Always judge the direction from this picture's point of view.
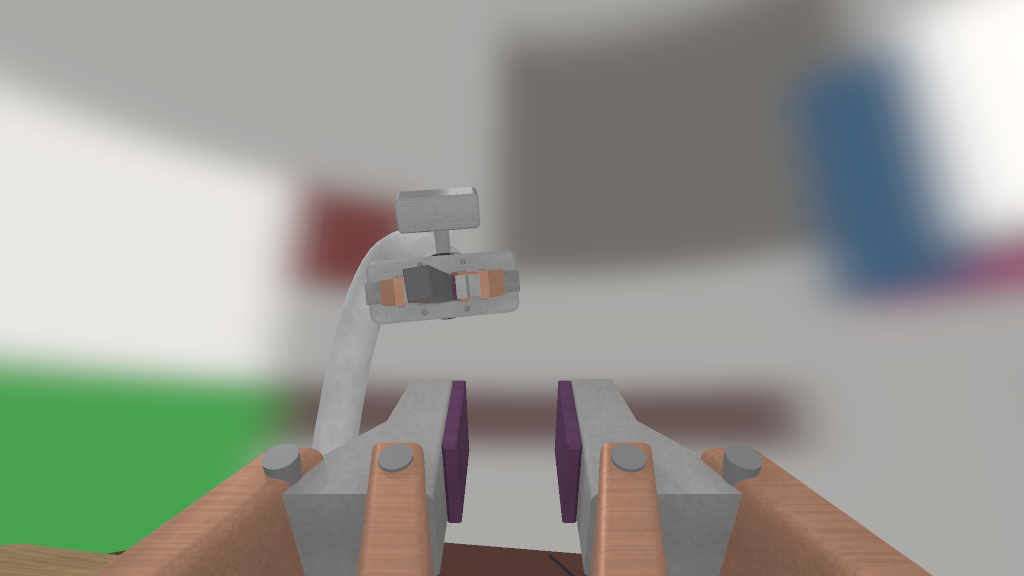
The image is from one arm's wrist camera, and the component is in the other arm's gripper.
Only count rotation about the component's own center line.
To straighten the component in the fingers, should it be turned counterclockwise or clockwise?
clockwise
